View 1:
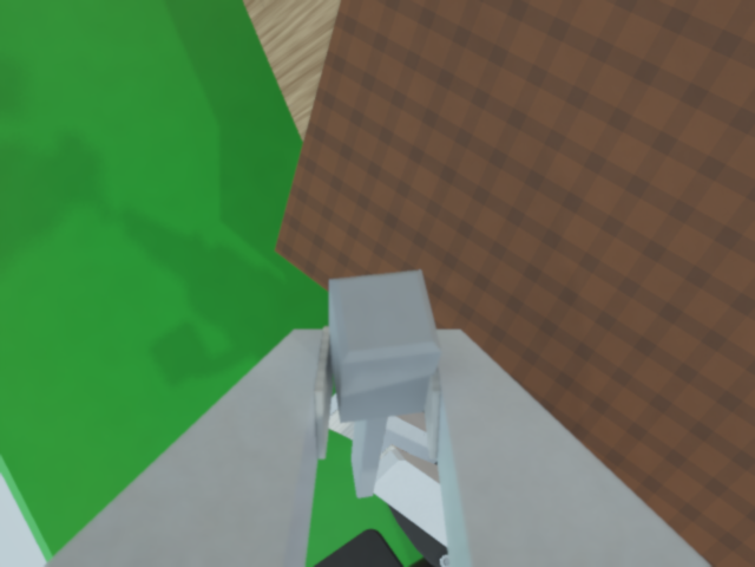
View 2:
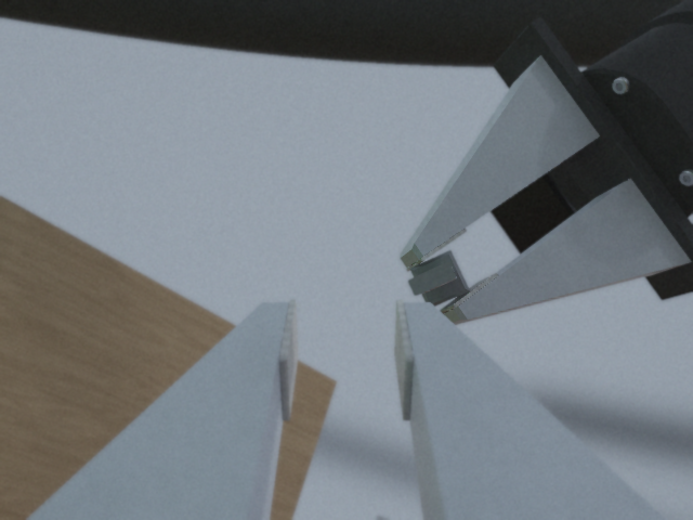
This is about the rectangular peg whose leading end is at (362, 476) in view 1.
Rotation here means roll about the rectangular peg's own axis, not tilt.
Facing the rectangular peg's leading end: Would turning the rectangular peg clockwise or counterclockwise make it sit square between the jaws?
counterclockwise
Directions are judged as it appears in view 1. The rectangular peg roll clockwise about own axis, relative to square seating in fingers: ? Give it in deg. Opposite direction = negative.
-10
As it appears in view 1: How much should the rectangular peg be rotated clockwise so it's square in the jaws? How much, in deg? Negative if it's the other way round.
10
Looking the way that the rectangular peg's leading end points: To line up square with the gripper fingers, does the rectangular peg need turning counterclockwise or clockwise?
clockwise
